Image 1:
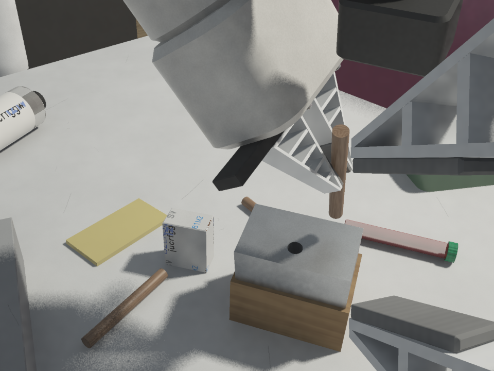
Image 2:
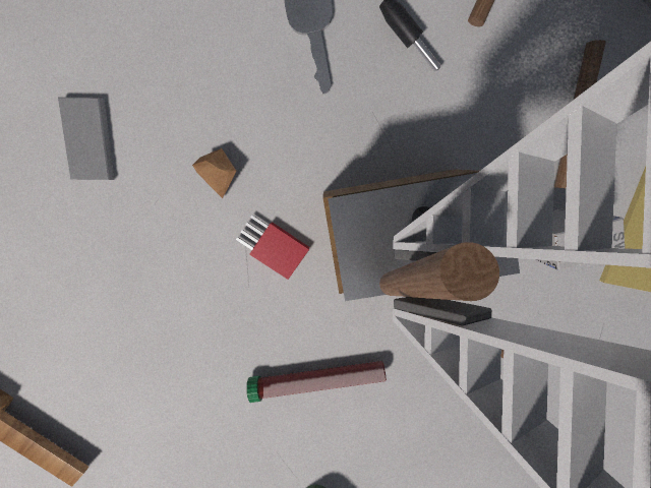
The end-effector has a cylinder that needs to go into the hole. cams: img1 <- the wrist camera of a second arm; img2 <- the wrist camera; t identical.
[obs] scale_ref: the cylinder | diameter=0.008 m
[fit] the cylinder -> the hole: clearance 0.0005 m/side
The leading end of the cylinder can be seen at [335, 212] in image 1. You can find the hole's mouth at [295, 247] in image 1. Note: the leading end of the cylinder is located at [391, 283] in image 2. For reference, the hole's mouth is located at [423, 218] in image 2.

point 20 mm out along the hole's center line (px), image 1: [296, 224]
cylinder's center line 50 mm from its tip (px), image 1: [339, 158]
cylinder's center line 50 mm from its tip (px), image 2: [429, 277]
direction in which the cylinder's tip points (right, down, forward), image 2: [0.04, 0.14, 0.99]
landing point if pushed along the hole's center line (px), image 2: [385, 276]
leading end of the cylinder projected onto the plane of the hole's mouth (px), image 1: [333, 230]

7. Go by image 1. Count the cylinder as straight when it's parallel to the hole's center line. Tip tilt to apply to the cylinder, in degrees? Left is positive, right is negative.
+3°

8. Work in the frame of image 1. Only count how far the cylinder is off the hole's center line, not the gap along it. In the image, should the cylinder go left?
Yes

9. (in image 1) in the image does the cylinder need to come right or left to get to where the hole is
left

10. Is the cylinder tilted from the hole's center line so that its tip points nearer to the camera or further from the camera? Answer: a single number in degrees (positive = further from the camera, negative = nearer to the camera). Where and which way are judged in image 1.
11

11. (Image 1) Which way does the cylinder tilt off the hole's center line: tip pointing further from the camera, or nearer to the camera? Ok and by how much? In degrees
further, 11°

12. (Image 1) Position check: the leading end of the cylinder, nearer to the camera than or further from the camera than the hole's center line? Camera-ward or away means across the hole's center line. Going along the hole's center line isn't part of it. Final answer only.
further

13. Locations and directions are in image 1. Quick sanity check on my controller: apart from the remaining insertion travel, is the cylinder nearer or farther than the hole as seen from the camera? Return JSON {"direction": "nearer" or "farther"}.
{"direction": "farther"}

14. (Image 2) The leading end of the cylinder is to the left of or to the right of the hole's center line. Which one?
left

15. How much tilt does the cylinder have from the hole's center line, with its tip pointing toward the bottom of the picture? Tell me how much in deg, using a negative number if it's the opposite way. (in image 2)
12
